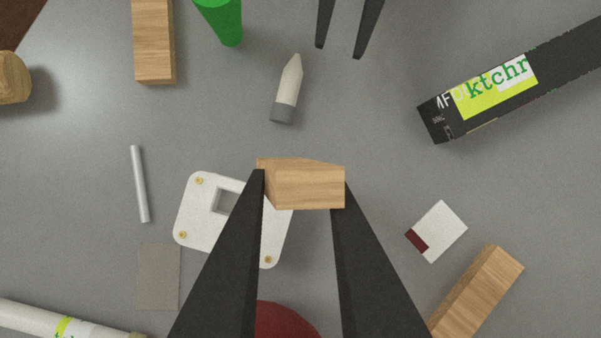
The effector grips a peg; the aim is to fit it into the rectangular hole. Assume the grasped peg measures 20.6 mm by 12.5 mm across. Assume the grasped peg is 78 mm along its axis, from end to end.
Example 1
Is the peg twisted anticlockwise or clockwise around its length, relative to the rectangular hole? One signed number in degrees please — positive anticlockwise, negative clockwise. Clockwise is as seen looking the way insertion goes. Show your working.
Across its leading end, its midline runs from (278, 157) to (278, 183)
Matched to the rectangular hole, that would run from (282, 158) to (274, 183)
So it's rolled about 17° anticlockwise
Final answer: 17
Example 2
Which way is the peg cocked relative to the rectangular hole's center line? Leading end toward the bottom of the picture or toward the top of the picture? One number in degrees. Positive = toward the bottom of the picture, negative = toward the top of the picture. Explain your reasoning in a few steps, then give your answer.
Leading end at (278, 170)
50 mm back along its center line: (295, 179)
If it were straight, that would be at (277, 166)
The difference has a component of 13.1 px toward the bottom of the picture
At about 2.81 px/mm, that's 13.1 / 2.81 = 4.7 mm
Its back end leans asin(4.7 / 50) = 5° that way, so its leading end points toward the top of the picture
Final answer: -5
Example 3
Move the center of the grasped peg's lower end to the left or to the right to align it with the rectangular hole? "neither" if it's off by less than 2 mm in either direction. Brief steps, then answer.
Leading end at (278, 170), rectangular hole at (233, 205)
Gap along the axis ≈ 26.1 mm
Pushed straight in, it lands at (278, 172)
Its miss has a component of 44.8 px to the right
Scale that way ≈ 1.88 px/mm
Offset = 44.8 / 1.88 = 23.8 mm
Final answer: left
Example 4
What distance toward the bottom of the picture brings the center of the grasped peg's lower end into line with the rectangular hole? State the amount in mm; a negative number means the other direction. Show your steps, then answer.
Leading end at (278, 170), rectangular hole at (233, 205)
Gap along the axis ≈ 26.1 mm
Pushed straight in, it lands at (278, 172)
Its miss has a component of 33.1 px toward the top of the picture
Scale that way ≈ 1.88 px/mm
Offset = 33.1 / 1.88 = 17.6 mm
Final answer: 17.6
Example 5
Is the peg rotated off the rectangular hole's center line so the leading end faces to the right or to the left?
left
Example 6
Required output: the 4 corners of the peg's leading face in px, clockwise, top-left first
(256, 157), (299, 157), (299, 183), (256, 184)
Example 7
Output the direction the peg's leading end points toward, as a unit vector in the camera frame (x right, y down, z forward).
[-0.17, -0.06, 0.98]
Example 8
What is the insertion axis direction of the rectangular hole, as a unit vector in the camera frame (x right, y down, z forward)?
[-0.04, 0.03, 1.00]
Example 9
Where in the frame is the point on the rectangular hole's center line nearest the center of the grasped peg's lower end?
(227, 208)
